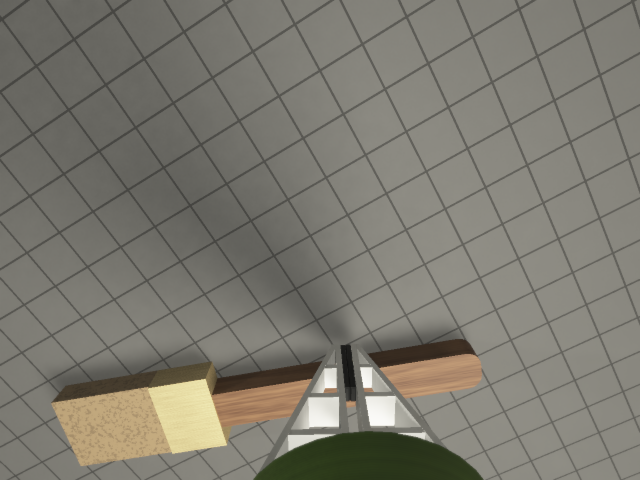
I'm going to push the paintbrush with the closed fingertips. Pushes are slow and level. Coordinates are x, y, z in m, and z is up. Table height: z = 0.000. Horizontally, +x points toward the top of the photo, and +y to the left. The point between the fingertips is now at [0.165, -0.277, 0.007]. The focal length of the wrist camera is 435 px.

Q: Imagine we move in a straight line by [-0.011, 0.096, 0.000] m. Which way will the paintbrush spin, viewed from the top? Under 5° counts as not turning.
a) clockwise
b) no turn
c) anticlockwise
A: b

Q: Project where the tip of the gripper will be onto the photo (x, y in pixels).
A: [128, 373]
